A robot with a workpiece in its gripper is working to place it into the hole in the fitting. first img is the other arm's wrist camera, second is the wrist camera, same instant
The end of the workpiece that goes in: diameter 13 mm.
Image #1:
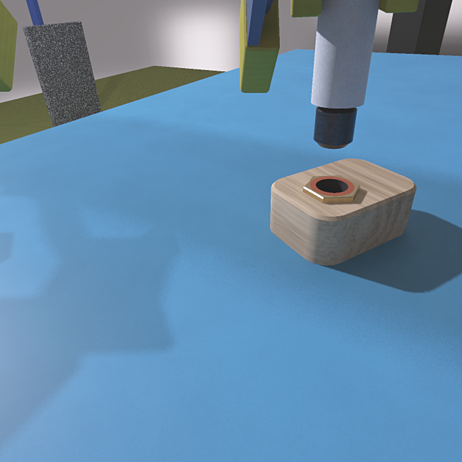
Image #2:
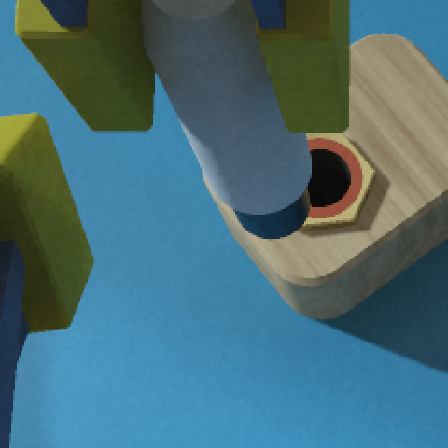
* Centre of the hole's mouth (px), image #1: (331, 185)
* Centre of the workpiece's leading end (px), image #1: (332, 144)
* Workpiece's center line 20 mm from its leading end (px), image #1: (339, 82)
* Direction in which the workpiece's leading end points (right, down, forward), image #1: [0.03, 0.85, 0.52]
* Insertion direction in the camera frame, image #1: [0.04, 0.83, 0.55]
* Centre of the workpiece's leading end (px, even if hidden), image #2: (274, 210)
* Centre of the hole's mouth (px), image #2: (319, 178)
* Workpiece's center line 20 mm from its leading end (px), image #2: (252, 144)
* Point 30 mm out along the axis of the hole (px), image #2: (299, 91)
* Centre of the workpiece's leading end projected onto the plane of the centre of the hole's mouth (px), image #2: (295, 267)
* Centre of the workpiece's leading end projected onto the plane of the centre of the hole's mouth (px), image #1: (324, 209)
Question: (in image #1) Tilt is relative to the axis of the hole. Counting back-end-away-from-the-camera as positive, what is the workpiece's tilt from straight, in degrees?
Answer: 1.8 degrees
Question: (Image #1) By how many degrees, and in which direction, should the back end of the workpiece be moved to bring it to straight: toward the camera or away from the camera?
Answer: 1.8°, toward the camera
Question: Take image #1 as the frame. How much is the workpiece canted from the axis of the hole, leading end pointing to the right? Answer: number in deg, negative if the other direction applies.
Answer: 0.2
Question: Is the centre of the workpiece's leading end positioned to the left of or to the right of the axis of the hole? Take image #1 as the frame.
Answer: Left
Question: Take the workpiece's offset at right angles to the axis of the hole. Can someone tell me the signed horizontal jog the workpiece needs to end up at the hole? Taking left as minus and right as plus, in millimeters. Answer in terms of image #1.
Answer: +1.7 mm
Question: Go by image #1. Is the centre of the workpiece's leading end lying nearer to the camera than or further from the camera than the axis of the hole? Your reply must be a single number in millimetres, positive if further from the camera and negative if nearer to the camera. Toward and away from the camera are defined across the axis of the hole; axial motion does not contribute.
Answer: -20.6
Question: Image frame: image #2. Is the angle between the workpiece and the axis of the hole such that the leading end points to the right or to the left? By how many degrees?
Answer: 0.6 deg left
